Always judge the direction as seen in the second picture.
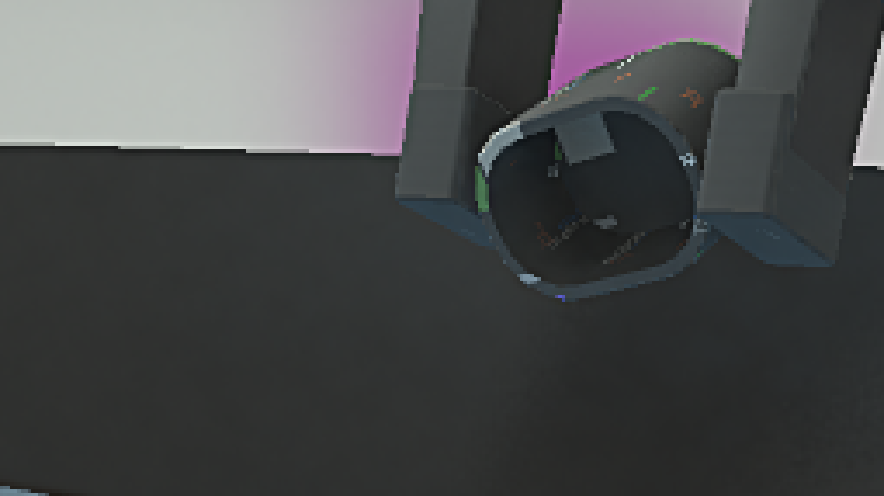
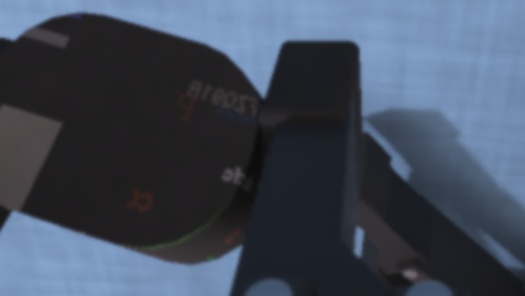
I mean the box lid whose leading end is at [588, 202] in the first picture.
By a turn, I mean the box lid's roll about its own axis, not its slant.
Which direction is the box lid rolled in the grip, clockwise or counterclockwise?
Clockwise
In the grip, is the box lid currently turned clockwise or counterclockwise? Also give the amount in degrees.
15° clockwise
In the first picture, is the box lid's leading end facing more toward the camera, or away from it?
Toward
